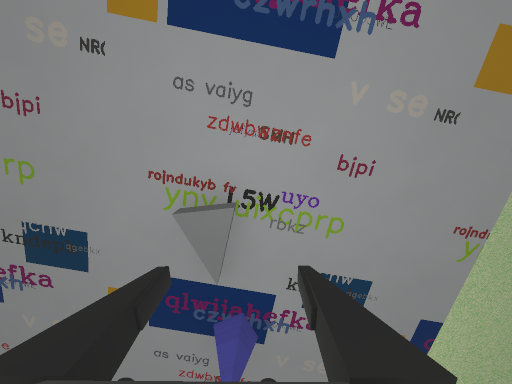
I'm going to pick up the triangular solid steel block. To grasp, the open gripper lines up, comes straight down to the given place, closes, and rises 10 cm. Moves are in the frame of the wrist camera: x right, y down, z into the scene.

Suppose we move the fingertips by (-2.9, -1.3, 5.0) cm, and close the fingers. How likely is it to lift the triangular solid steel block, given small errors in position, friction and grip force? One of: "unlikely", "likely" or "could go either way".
likely

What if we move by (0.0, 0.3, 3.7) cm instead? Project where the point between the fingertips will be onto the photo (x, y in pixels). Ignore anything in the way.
(239, 257)

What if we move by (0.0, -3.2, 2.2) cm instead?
(237, 214)
